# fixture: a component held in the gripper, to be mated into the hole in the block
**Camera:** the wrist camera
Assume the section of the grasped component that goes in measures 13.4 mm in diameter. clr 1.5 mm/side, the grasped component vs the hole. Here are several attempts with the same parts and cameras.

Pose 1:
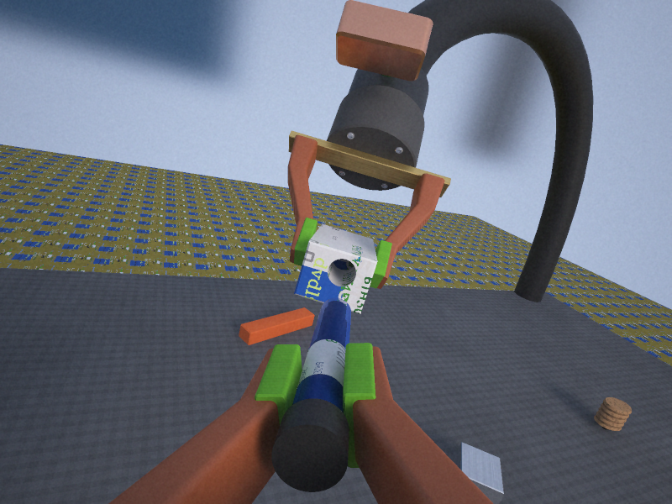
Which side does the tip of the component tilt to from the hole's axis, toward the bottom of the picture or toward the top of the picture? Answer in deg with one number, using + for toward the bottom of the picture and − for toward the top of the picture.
0
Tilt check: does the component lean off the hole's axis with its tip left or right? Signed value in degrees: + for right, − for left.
0
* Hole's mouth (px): [341, 272]
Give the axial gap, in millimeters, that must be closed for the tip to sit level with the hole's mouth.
Can't tell exactly when looking along the axis: about 40 to 63 mm. A side view would help.

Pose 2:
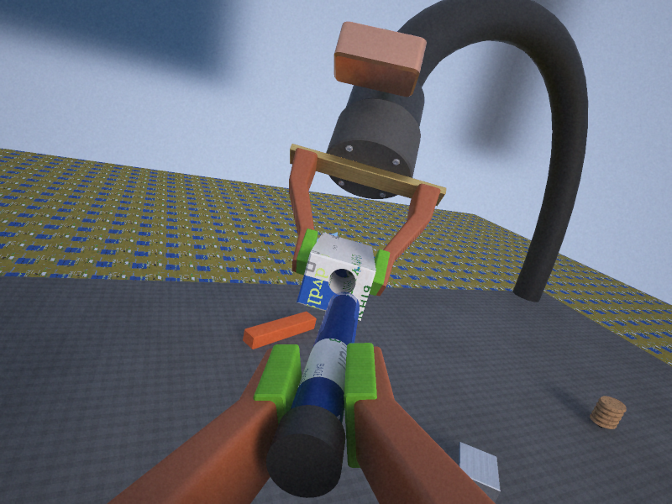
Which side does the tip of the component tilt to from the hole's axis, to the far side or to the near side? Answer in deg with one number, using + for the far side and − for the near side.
-3
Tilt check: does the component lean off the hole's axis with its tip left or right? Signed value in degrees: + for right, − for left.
3
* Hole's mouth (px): [342, 282]
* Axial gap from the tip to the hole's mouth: 62.8 mm

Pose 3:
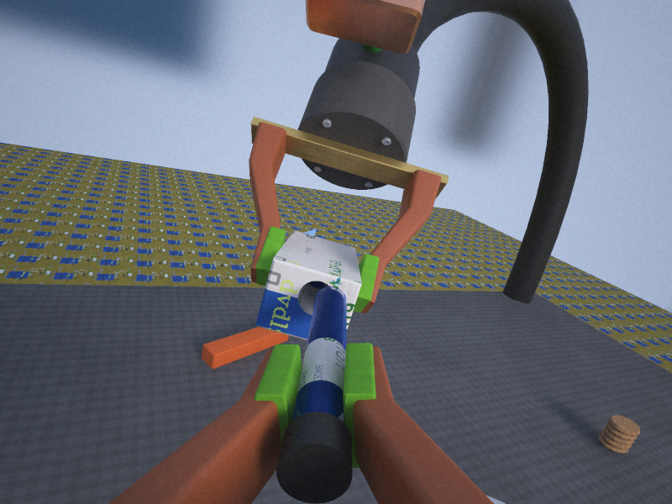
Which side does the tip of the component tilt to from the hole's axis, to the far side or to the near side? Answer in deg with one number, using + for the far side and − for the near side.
-5
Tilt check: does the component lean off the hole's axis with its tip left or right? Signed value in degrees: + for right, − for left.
0
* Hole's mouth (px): [316, 298]
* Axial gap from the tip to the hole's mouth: 4.8 mm

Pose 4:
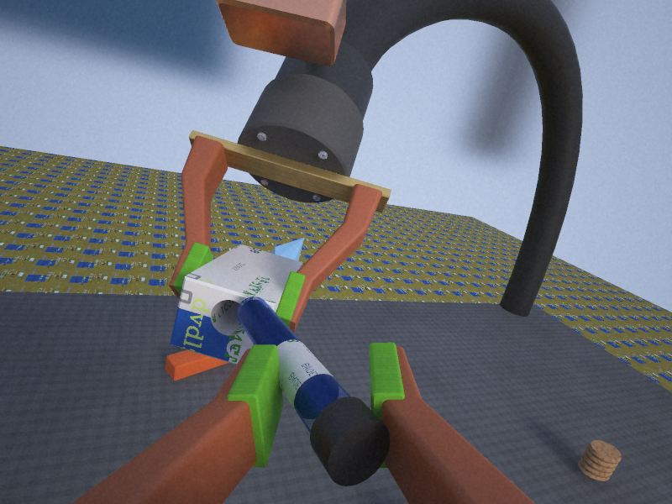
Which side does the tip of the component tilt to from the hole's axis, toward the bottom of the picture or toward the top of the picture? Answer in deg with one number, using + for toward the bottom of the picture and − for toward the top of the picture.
-3
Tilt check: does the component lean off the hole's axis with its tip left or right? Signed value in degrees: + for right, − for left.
-31
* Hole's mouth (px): [229, 318]
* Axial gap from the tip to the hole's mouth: 3.2 mm

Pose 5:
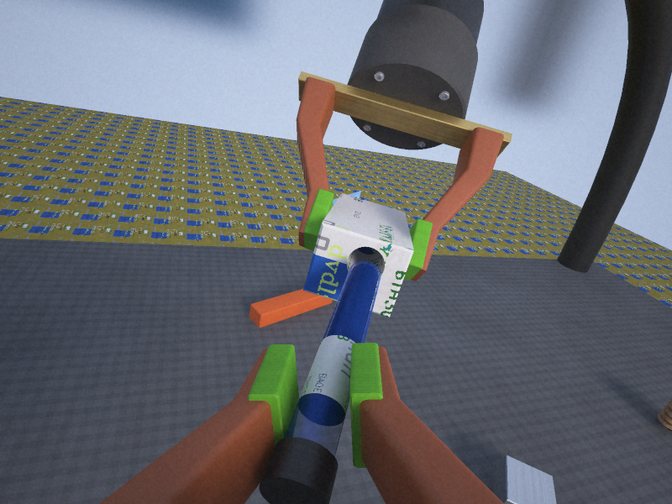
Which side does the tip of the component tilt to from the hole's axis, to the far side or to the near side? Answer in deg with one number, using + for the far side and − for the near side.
-15
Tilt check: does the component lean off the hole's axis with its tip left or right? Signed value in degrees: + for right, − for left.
6
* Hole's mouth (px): [365, 264]
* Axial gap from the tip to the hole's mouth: 7.1 mm

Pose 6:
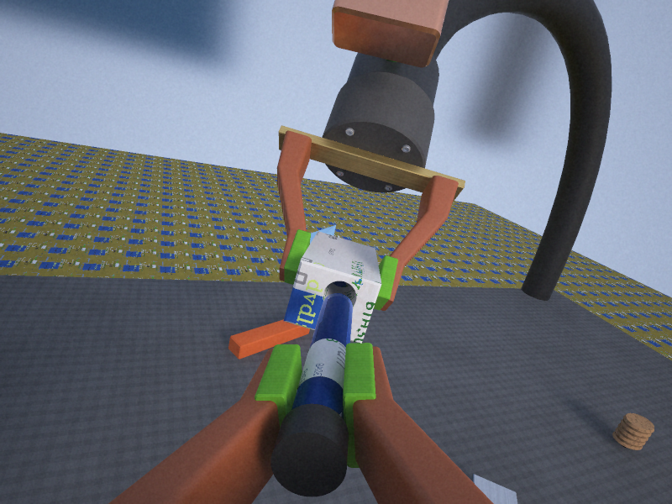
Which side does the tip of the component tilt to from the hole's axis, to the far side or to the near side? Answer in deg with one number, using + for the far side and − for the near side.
-1
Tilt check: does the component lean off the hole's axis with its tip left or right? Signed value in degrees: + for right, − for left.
1
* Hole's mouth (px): [339, 297]
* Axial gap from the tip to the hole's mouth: 19.3 mm

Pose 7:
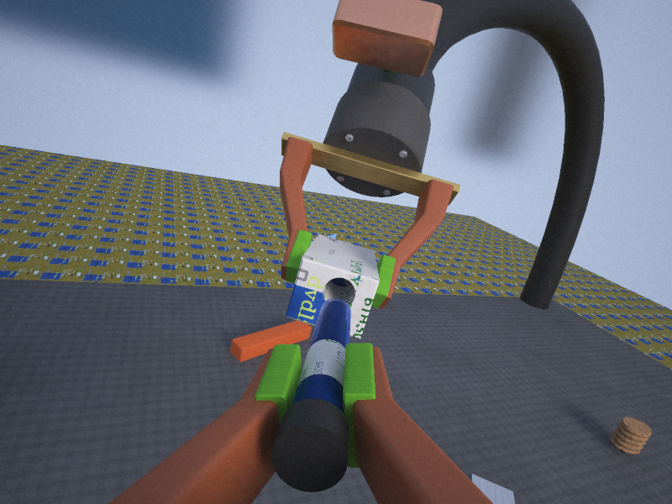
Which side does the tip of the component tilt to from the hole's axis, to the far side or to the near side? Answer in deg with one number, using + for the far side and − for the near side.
0
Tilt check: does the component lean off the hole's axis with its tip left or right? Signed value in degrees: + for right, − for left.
0
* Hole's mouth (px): [339, 293]
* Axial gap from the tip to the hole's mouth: 27.1 mm

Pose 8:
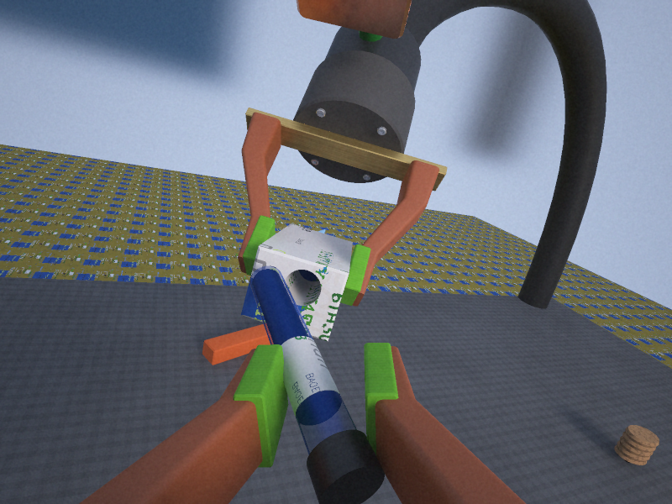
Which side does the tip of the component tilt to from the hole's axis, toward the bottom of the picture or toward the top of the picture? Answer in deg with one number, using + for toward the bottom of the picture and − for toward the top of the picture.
-19
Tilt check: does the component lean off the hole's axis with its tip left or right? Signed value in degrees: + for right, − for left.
-25
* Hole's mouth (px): [302, 287]
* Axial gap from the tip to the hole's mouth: 8.5 mm
